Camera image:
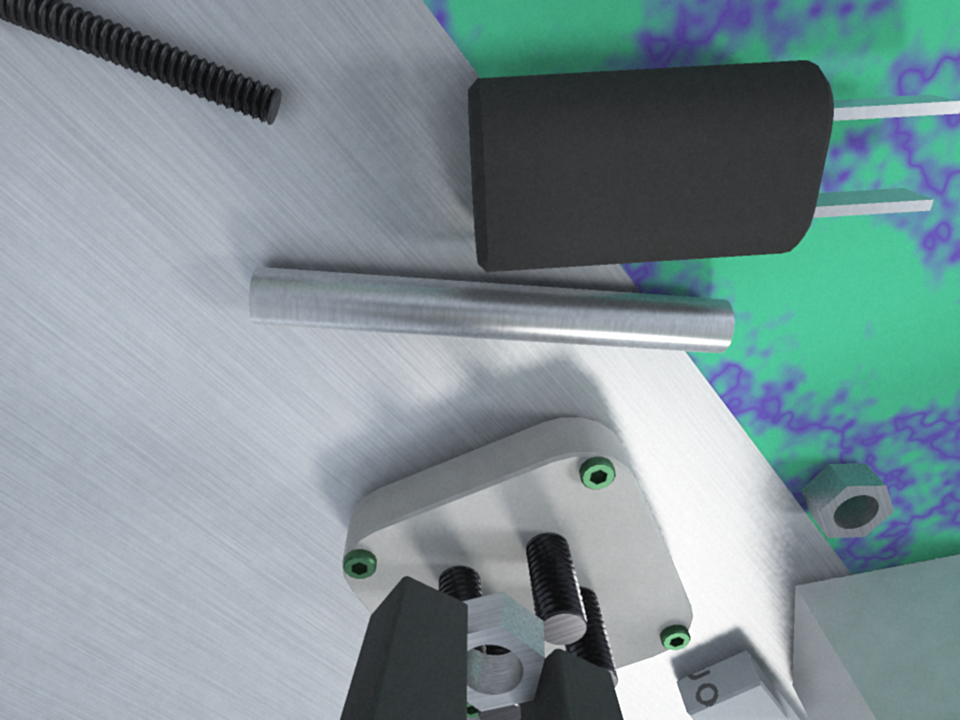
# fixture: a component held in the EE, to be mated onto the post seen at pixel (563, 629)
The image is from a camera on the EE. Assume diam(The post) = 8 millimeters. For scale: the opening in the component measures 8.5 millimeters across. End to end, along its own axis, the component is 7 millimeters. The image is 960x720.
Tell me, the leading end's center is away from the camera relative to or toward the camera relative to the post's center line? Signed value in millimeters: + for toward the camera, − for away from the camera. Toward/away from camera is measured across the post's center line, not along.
9

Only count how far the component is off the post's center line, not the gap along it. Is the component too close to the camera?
Yes.

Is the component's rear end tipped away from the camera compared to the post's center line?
No

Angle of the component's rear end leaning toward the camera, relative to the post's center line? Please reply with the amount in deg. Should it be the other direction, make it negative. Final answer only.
10.2

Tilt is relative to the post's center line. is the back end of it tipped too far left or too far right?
left

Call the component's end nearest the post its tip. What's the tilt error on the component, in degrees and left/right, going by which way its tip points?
5.7° right

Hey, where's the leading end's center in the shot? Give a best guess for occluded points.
(493, 631)

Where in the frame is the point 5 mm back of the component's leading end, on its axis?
(491, 659)

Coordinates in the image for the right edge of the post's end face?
(587, 626)

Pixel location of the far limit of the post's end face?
(564, 645)

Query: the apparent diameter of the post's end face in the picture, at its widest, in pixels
49

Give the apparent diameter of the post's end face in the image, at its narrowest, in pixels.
32

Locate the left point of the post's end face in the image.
(538, 633)

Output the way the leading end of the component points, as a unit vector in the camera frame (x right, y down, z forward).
[0.07, -0.33, 0.94]

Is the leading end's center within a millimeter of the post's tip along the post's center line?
No

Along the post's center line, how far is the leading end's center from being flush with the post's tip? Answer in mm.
6 mm

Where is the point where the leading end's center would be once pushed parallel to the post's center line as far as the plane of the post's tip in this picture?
(490, 597)

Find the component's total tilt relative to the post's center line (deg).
11.6
